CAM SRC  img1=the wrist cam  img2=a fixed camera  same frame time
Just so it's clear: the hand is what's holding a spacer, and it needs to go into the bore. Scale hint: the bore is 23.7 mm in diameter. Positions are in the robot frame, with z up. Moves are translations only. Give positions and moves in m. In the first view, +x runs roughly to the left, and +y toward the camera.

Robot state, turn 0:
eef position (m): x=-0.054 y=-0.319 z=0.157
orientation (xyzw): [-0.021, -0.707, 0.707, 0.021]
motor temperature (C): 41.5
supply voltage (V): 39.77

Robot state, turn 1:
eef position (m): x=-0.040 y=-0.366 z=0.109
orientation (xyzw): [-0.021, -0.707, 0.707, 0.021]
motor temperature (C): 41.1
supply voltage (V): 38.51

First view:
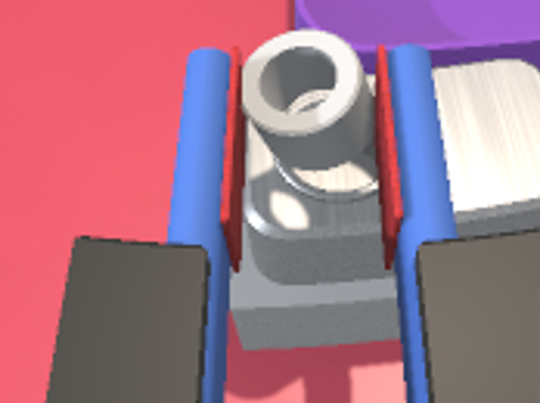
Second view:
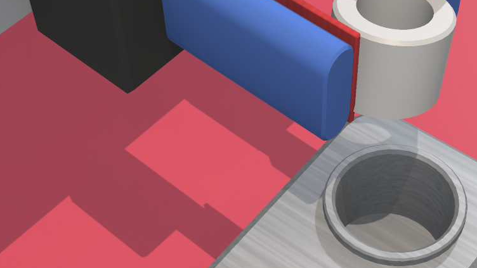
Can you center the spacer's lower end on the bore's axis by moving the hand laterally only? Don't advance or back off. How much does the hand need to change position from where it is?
x=-0.005 y=-0.009 z=0.000

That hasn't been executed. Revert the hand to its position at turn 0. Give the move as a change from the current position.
x=-0.014 y=0.047 z=0.048
